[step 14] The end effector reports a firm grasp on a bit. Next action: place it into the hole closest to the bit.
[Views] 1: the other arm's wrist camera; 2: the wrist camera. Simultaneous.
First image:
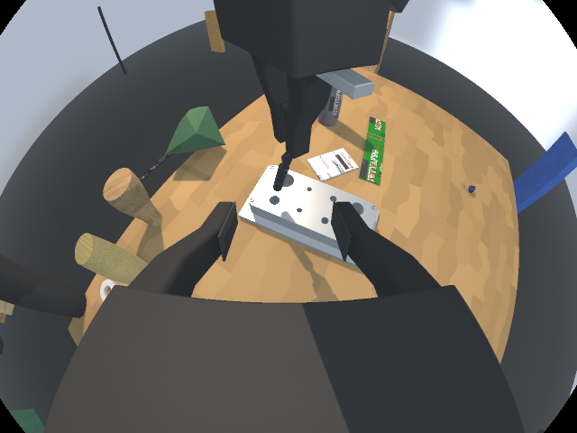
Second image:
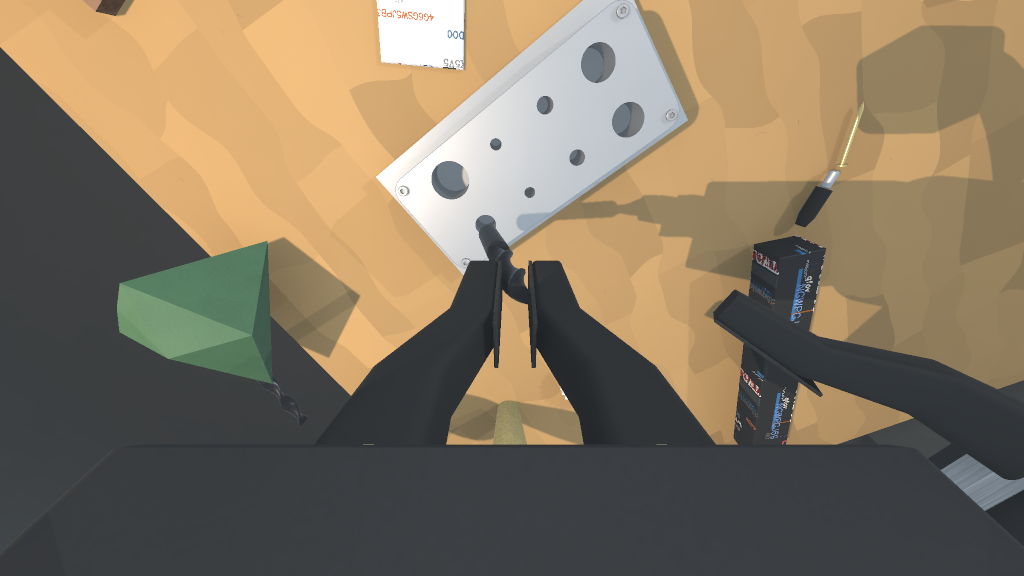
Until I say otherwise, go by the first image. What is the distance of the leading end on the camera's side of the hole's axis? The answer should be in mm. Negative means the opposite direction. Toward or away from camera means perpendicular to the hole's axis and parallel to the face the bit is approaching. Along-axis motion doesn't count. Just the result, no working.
0
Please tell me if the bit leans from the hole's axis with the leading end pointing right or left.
Left
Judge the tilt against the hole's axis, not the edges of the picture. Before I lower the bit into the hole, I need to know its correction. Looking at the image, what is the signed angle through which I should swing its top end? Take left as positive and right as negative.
10°
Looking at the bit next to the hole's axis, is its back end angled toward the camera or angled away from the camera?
Toward
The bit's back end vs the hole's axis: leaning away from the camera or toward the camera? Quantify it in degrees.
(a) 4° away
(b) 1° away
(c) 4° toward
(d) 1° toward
c
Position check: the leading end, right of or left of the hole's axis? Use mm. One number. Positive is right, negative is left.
4
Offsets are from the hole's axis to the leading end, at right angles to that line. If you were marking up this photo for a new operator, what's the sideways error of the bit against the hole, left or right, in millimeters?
Right, 4 mm
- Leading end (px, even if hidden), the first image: (277, 187)
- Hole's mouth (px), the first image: (274, 200)
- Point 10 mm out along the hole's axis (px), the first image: (274, 195)
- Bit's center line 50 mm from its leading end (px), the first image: (286, 157)
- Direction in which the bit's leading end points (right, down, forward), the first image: [-0.18, 0.37, 0.91]
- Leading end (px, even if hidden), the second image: (488, 234)
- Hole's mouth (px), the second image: (485, 225)
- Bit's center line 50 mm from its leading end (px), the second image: (503, 261)
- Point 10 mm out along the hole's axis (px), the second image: (485, 230)
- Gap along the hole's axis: 25 mm
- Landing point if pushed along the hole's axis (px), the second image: (488, 219)
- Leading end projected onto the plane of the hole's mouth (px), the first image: (277, 200)
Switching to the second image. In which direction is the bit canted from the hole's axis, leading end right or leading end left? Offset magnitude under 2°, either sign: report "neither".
Left
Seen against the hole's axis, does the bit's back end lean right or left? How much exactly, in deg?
Right, 7°
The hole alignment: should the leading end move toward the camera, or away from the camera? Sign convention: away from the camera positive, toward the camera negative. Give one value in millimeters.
3
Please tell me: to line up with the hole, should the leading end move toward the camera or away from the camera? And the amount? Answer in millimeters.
Away, 3 mm
